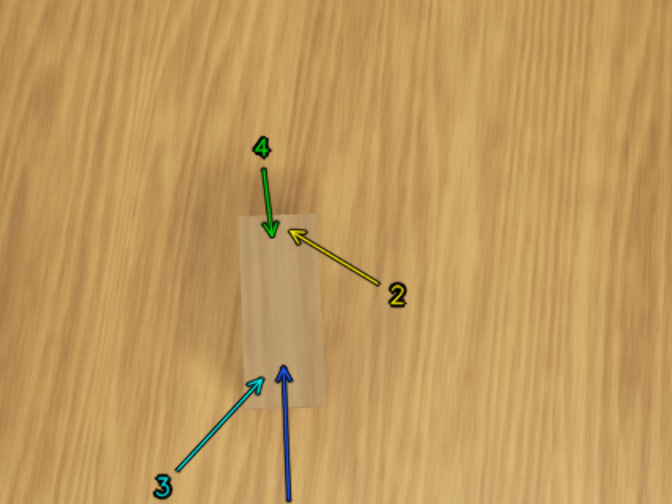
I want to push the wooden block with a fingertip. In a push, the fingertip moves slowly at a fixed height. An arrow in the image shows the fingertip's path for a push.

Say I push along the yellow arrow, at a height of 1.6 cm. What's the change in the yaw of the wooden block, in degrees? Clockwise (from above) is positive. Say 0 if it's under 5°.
-25
